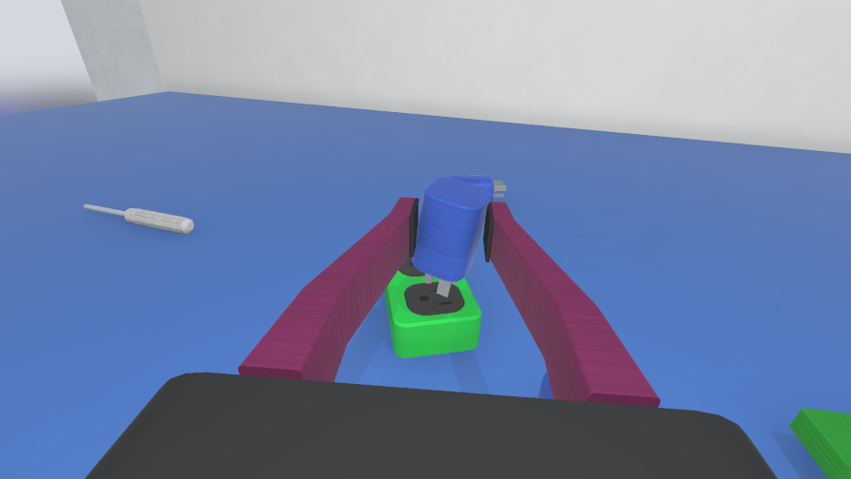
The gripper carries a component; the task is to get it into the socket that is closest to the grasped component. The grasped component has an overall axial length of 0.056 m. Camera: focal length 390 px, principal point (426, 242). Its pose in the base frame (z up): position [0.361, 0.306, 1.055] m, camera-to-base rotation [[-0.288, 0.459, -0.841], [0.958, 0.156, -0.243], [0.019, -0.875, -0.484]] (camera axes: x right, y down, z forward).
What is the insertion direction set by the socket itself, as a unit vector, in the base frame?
[0.00, 0.00, -1.00]
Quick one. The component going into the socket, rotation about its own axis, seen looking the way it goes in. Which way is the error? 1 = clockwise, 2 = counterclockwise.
1
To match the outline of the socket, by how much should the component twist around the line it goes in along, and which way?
Anticlockwise, 34°.
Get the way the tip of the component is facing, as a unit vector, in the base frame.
[0.02, -0.14, -0.99]
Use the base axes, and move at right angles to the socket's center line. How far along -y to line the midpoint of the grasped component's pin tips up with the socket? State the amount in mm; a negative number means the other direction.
+4.2
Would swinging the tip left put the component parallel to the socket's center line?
No
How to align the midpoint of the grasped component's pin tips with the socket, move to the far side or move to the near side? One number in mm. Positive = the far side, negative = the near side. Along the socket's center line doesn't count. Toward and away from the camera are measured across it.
+9.6
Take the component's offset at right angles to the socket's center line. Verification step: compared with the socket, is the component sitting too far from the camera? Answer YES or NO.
NO
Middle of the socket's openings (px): (434, 297)
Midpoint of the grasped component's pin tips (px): (437, 285)
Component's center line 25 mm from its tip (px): (446, 247)
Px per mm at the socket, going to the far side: 1.0
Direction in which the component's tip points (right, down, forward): [-0.16, 0.85, 0.50]
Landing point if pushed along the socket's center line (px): (436, 307)
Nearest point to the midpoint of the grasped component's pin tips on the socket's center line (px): (434, 275)
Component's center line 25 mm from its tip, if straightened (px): (439, 245)
